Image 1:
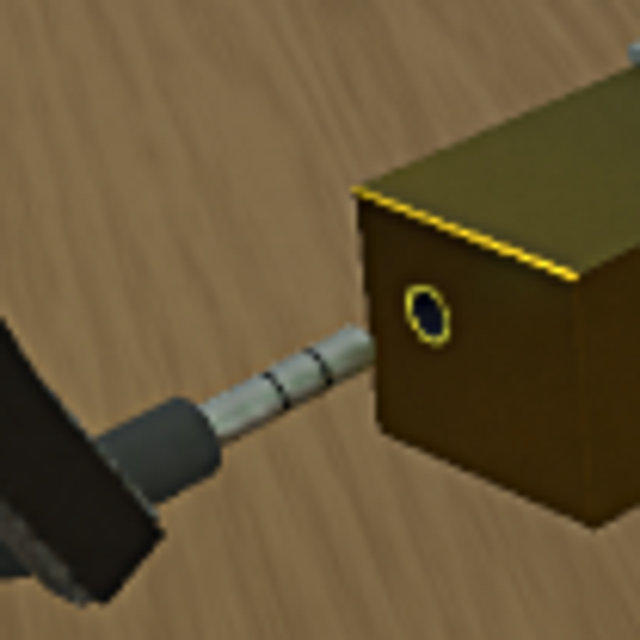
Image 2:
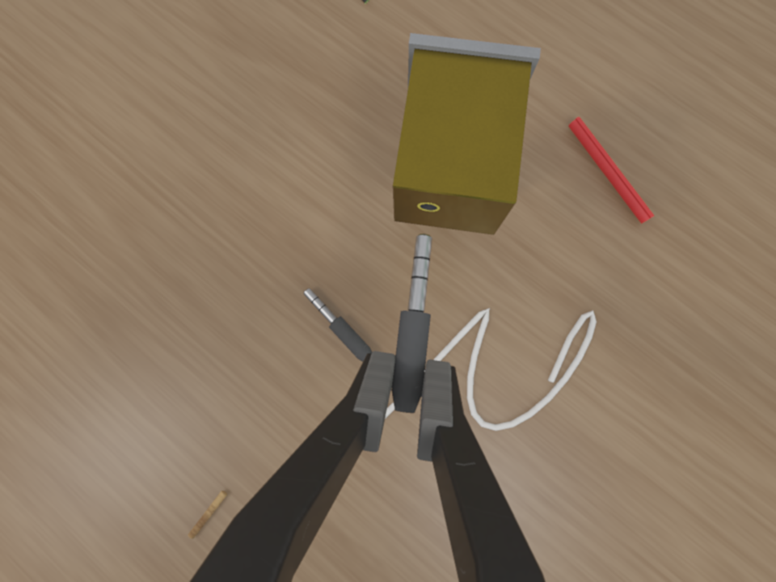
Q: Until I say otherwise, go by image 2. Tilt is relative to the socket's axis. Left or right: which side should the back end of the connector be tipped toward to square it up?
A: Left
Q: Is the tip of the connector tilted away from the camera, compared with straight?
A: No
